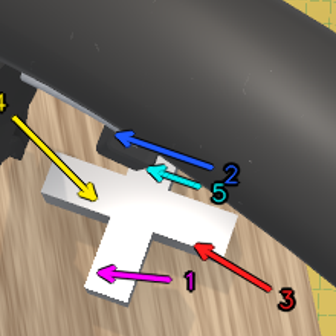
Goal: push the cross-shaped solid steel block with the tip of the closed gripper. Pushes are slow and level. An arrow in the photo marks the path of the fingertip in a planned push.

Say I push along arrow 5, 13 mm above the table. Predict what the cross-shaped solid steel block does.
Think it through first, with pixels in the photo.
The push goes from (198, 186) to (150, 169).
In the photo, it goes mostly left.
The center of mass is at (139, 208).
The push's line passes above the center of mass.
Pushing left, above the center of mass, turns it counterclockwise.
Answer: It slides, and turns counterclockwise by about 15° (seen from above).
